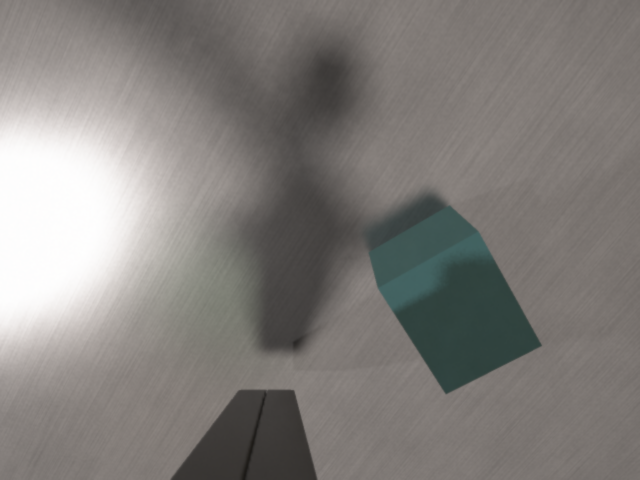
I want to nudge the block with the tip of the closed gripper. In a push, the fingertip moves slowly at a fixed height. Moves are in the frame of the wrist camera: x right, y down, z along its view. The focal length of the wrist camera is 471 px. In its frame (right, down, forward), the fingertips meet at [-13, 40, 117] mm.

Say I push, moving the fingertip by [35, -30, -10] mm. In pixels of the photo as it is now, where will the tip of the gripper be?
[416, 283]

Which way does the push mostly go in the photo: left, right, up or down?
right

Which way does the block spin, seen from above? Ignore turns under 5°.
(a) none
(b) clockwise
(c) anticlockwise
b
